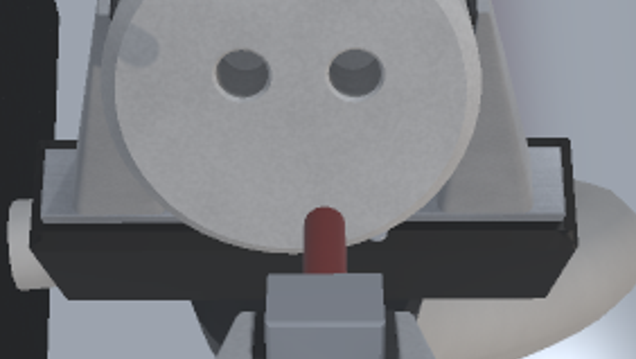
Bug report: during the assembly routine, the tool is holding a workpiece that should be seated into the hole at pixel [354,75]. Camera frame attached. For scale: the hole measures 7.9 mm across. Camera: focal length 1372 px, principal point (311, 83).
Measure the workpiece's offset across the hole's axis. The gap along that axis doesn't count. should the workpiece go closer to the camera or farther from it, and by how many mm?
closer to the camera, 14.7 mm

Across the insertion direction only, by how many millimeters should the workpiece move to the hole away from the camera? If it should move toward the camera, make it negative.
-14.7 mm
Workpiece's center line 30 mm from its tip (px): (325, 351)

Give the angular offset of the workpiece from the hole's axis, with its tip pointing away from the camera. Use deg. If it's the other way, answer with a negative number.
0
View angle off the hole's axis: 25 degrees
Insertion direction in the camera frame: [0.01, -0.42, 0.91]
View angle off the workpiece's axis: 31 degrees
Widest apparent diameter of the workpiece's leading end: 41 px
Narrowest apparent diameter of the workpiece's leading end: 35 px
